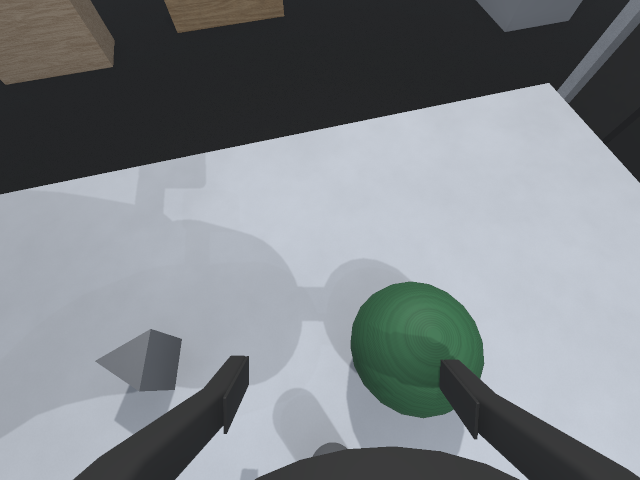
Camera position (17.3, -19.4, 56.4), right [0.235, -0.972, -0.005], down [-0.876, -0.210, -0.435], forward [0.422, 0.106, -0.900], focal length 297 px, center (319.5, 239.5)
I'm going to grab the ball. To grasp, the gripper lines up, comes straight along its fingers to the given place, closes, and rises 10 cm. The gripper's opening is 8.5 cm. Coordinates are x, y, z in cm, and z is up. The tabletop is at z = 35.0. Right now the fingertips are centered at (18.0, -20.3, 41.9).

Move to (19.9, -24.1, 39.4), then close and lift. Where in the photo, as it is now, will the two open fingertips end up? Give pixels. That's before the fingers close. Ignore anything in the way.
(337, 353) and (497, 355)

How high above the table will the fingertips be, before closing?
4.4 cm

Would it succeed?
Yes.

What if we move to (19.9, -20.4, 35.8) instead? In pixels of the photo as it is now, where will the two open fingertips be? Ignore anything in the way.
(281, 344) and (410, 346)

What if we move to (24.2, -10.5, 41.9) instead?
(123, 211) and (271, 213)

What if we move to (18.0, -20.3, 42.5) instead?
(245, 369) and (445, 373)

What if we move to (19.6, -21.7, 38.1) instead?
(294, 349) and (442, 352)

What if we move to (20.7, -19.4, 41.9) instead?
(251, 306) and (425, 309)

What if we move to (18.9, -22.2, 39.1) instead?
(299, 362) and (457, 365)

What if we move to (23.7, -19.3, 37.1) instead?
(279, 279) and (405, 281)
